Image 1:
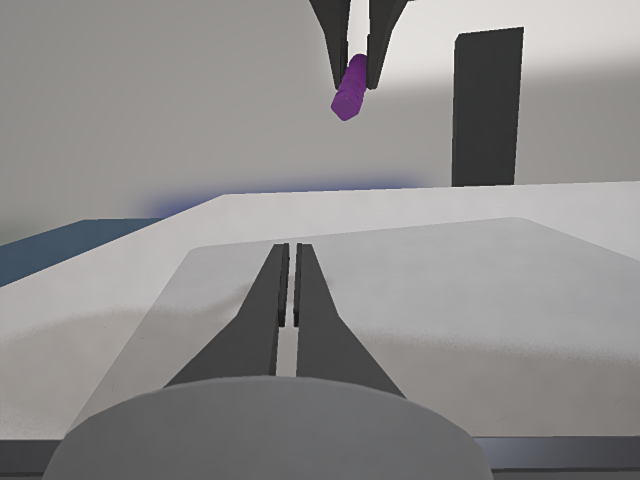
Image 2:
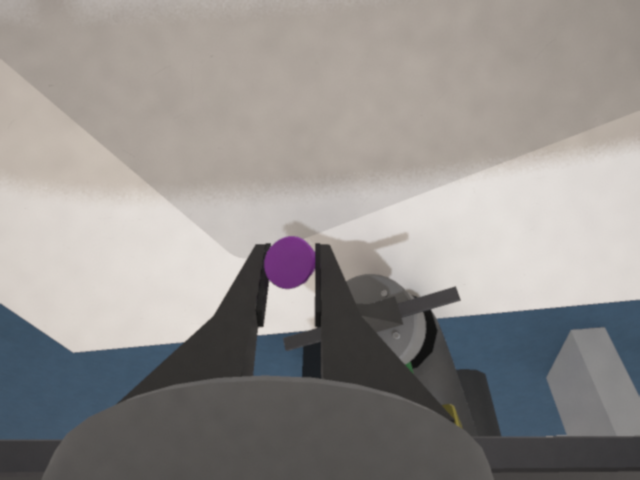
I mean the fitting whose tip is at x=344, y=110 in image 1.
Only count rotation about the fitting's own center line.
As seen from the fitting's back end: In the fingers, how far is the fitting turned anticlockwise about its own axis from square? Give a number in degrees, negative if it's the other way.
-25.9

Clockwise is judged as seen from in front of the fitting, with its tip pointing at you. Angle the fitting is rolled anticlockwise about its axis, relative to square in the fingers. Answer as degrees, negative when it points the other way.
25.9

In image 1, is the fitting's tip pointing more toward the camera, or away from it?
Toward

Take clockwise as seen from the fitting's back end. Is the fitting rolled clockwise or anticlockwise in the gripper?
Clockwise
